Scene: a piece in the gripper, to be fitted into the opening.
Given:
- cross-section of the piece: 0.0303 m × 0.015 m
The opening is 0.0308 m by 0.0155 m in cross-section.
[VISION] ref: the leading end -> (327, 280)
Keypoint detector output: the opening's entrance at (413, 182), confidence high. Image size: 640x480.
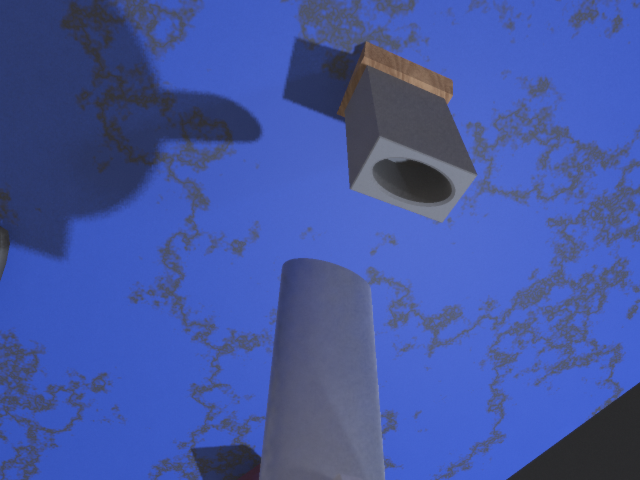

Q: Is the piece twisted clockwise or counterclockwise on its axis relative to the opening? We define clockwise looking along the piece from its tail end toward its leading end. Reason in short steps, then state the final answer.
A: Across its leading end, its midline runs from (283, 264) to (368, 294)
Matched to the opening, that would run from (282, 266) to (369, 293)
So it's rolled about 3° clockwise
Answer: clockwise
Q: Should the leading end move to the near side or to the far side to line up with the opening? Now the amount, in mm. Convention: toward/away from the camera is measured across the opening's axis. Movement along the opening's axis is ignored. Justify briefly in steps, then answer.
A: Leading end at (327, 280), opening at (413, 182)
Gap along the axis ≈ 35.8 mm
Pushed straight in, it lands at (327, 211)
Its miss has a component of 18.1 px to the far side
Scale that way ≈ 2.28 px/mm
Offset = 18.1 / 2.28 = 7.9 mm
Answer: near side, 7.9 mm
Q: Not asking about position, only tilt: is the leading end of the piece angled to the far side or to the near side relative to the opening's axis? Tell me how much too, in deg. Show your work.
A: Leading end at (327, 280)
50 mm back along its center line: (325, 433)
If it were straight, that would be at (327, 429)
The difference has a component of 4.3 px to the far side
At about 2.27 px/mm, that's 4.3 / 2.27 = 1.9 mm
Its tail end leans asin(1.9 / 50) = 2° that way, so its leading end points to the near side
Answer: near side, 2°
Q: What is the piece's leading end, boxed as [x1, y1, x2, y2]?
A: [282, 258, 370, 300]
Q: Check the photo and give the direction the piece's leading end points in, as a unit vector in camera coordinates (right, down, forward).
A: [0.02, -0.67, 0.74]
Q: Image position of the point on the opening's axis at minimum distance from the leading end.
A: (429, 249)
